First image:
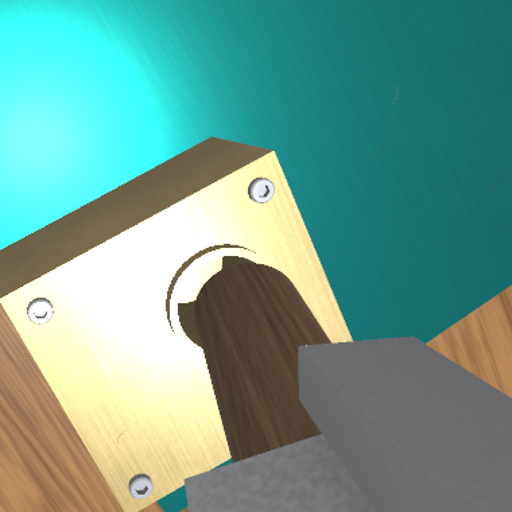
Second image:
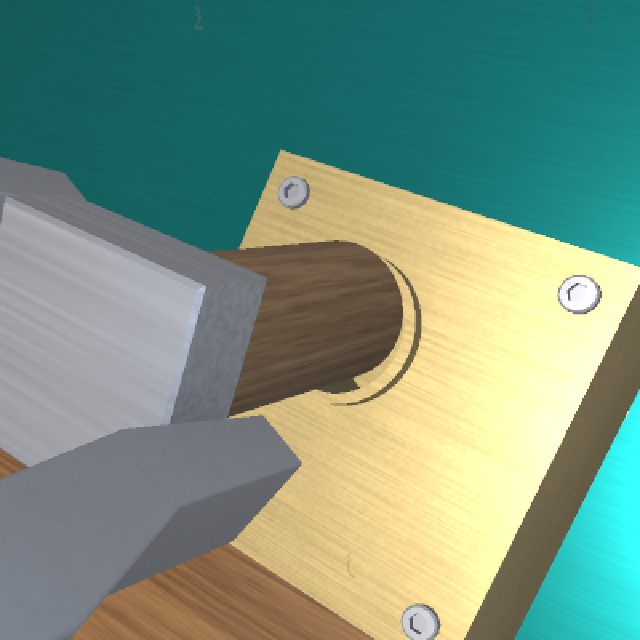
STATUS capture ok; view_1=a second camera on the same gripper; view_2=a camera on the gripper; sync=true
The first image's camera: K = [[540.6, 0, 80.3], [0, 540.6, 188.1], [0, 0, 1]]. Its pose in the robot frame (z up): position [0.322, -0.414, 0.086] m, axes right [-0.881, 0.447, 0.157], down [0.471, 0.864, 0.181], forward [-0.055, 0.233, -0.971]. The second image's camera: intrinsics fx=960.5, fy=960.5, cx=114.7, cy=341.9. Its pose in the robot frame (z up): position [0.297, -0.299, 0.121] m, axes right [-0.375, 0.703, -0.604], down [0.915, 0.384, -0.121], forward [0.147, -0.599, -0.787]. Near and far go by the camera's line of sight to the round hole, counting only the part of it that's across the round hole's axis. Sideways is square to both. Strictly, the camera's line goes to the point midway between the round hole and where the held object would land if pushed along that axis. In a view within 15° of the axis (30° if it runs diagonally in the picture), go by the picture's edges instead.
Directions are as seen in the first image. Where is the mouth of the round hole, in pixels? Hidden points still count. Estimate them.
(226, 304)
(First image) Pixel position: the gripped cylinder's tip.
(246, 309)
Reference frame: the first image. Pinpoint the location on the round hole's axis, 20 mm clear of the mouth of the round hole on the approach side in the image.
(280, 355)
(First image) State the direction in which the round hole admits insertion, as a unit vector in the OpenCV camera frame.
[-0.16, -0.18, 0.97]
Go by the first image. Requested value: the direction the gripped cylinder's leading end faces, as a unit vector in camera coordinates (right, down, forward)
[0.05, -0.32, 0.95]
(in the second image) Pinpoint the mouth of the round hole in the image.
(337, 325)
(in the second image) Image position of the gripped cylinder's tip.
(337, 309)
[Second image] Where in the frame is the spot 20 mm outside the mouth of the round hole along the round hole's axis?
(270, 304)
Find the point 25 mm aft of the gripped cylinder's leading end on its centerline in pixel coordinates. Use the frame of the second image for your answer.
(236, 330)
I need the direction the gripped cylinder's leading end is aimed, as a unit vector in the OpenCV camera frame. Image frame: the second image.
[0.66, -0.12, 0.74]
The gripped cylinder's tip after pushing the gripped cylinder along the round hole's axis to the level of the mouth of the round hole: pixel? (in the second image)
(348, 313)
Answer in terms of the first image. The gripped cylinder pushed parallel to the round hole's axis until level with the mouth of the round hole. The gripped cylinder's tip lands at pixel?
(237, 302)
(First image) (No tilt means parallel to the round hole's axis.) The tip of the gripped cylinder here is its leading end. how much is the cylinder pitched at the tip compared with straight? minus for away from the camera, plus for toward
-3.4°
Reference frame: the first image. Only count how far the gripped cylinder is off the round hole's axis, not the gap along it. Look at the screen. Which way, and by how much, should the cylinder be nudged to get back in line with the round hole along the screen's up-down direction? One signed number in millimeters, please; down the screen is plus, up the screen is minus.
+1.8 mm
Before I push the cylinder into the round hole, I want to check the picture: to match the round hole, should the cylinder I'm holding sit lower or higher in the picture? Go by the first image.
lower
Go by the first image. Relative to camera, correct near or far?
Near
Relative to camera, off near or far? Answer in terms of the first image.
Far
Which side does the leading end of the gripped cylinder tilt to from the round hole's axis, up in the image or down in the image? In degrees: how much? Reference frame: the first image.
14.2° up
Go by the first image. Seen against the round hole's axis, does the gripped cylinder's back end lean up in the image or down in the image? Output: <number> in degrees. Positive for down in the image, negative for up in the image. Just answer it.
14.2
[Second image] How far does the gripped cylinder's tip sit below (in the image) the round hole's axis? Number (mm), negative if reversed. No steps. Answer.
-2.1
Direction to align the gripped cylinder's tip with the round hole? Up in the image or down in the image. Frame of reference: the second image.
down
